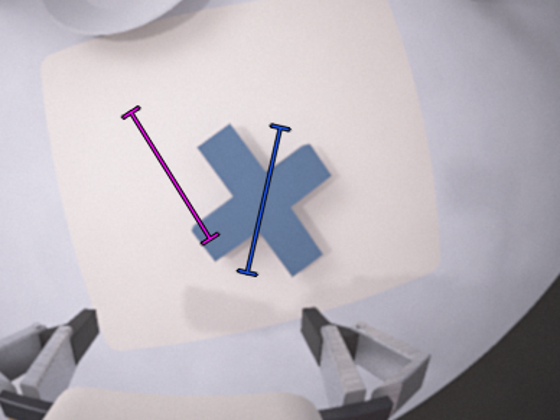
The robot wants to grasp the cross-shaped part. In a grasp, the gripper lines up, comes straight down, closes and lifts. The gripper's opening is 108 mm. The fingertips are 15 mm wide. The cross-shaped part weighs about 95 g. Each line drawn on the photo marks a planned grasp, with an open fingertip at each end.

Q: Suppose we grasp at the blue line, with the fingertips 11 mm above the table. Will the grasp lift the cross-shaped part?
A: Yes
